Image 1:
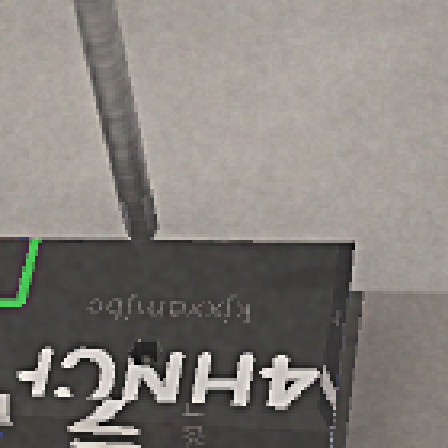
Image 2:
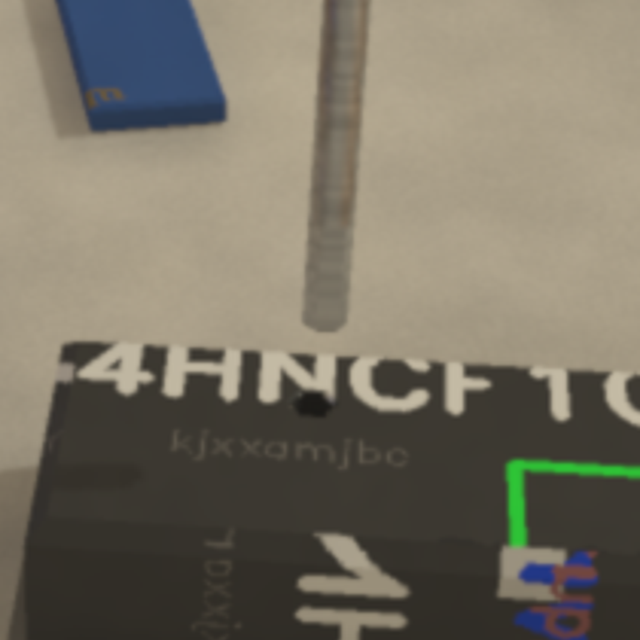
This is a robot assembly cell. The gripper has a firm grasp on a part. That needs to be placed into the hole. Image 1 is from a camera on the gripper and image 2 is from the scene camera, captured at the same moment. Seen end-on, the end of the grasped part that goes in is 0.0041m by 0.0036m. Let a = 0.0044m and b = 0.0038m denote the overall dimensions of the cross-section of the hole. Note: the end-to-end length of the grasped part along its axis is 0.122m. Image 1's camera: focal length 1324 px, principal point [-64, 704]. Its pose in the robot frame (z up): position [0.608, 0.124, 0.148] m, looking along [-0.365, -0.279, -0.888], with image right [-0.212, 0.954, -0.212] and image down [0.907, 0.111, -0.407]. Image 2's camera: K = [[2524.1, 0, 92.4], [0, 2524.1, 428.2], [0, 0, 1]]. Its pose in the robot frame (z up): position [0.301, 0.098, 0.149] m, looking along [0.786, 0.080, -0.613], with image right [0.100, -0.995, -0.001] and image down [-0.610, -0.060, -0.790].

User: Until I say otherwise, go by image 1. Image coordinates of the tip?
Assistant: [142, 231]
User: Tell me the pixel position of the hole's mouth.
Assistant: [145, 352]
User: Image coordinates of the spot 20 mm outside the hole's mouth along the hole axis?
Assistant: [133, 246]
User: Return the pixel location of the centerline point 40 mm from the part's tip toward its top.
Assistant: [97, 17]
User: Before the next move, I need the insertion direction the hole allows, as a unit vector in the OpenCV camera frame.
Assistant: [0.21, 0.41, 0.89]
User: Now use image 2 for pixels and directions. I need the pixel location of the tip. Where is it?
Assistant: [324, 325]
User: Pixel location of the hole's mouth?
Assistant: [312, 402]
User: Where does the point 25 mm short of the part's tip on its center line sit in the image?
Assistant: [343, 54]
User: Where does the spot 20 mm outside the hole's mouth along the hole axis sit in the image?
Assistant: [324, 227]
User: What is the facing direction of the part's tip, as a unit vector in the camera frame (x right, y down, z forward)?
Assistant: [-0.03, 0.91, 0.42]
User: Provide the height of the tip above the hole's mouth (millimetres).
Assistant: 14.5 mm
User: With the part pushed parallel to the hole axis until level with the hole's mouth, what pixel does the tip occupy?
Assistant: [315, 451]
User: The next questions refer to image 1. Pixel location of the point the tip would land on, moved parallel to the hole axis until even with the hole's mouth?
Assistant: [150, 307]
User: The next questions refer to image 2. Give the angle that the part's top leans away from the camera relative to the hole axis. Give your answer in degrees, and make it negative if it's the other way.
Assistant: 13.2
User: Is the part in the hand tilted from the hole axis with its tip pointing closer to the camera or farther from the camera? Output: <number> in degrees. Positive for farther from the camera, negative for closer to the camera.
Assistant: -13.2
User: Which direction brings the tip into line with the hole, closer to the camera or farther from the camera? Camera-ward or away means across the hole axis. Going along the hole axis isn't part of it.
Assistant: farther
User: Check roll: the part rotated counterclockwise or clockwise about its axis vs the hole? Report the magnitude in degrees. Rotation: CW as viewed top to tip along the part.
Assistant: Unclear from this view: probably between 1.0° counterclockwise and 29.0° counterclockwise. I'd look again from closer, or from another side.
